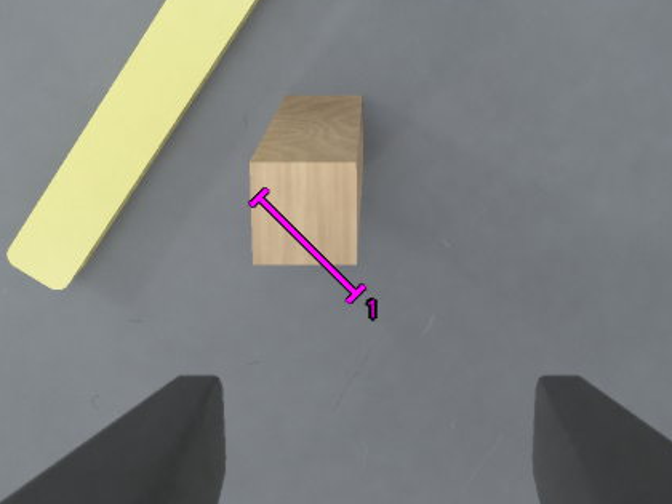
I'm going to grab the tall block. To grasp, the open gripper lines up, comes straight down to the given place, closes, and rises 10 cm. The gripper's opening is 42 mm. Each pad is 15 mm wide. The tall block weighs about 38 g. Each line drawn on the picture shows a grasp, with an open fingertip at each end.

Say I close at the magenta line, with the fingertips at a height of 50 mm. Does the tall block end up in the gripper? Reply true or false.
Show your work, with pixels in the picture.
Open fingertips: (258, 197) and (356, 293)
Way in: a finger hits the tall block at (254, 225).
Answer: false
